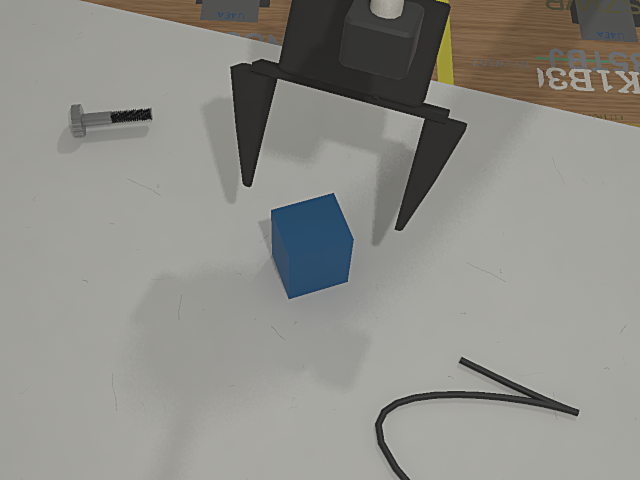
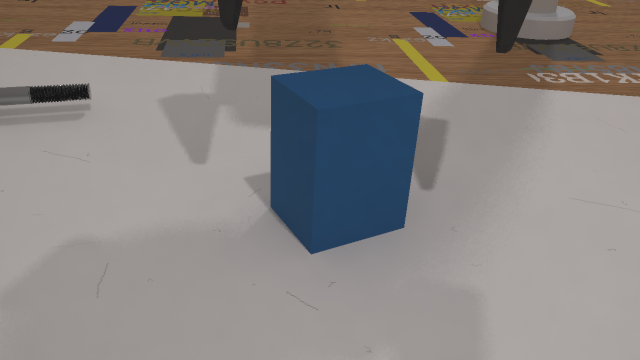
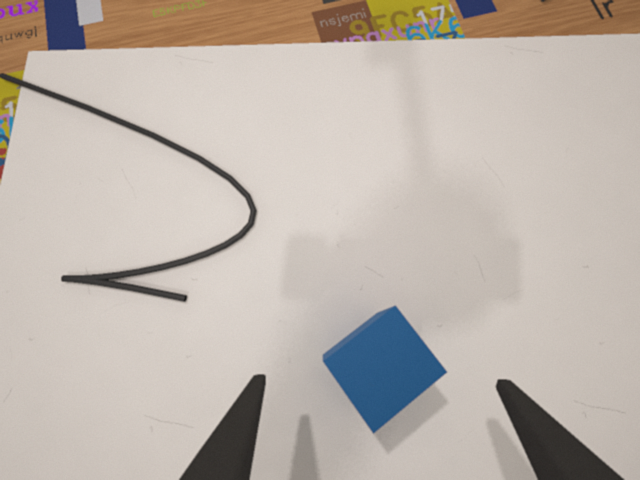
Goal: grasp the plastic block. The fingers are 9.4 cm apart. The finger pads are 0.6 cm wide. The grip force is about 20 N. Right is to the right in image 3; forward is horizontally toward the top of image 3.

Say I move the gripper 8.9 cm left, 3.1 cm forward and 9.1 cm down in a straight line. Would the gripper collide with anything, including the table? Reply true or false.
true
